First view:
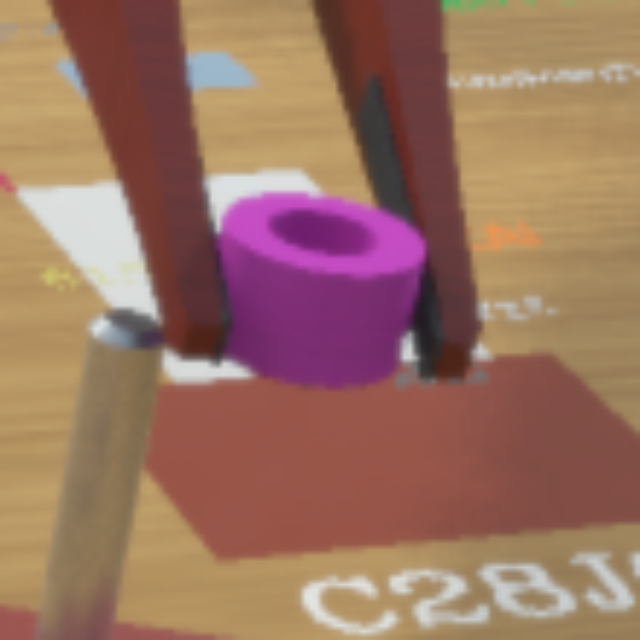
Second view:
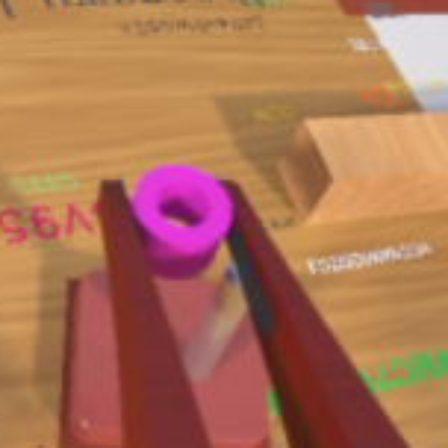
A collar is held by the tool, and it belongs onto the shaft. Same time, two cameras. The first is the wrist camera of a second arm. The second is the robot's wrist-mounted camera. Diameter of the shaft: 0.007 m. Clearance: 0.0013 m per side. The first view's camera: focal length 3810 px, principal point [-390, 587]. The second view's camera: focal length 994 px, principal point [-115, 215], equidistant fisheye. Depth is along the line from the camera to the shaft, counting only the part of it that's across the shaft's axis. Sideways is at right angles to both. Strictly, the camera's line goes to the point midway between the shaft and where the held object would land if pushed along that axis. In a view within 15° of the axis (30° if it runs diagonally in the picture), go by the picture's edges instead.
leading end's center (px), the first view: [299, 345]
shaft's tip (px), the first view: [130, 320]
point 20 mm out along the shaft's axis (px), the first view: [169, 106]
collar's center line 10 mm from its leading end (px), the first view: [321, 239]
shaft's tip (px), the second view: [245, 270]
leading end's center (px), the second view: [169, 240]
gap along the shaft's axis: 1.4 mm
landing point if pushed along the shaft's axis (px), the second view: [168, 244]
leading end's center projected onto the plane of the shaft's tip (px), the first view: [296, 360]
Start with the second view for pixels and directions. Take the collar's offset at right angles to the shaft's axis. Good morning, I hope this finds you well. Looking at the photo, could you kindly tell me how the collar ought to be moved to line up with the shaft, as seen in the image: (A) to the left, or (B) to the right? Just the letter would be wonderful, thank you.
B
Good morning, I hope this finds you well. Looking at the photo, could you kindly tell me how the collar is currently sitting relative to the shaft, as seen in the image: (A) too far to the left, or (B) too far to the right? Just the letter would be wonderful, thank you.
A
